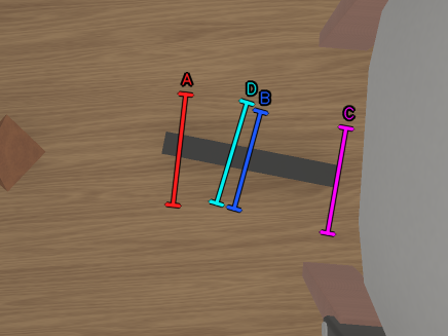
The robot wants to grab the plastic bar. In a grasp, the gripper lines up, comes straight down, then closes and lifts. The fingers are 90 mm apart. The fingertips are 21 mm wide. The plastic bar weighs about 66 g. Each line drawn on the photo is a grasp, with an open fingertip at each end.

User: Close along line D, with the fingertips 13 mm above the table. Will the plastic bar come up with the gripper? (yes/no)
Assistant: yes
